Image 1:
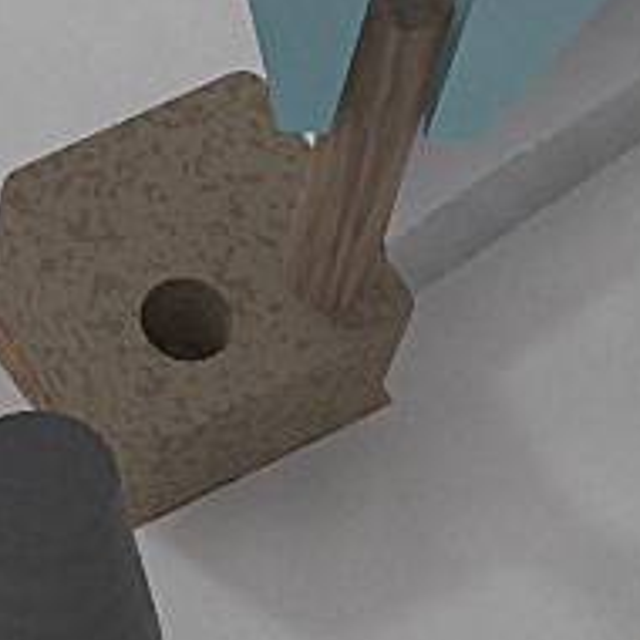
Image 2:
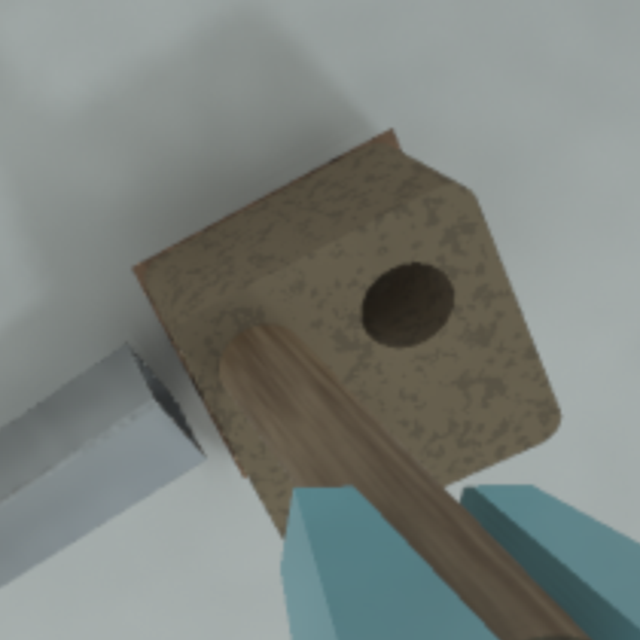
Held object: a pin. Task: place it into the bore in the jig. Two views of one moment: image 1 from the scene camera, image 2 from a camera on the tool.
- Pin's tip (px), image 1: [327, 269]
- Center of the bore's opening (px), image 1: [186, 319]
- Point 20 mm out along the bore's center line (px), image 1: [213, 235]
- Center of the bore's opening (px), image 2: [407, 306]
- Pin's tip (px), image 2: [262, 364]
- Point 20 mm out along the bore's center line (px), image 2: [484, 372]
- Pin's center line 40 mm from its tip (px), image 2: [409, 539]
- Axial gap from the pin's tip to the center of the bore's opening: 1.0 mm
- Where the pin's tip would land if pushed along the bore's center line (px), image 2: [260, 361]
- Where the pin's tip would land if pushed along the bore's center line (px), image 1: [325, 273]
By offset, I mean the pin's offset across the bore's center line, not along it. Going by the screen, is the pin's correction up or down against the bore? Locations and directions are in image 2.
The correction is up on the screen.
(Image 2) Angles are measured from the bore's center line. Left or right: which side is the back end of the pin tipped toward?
Right
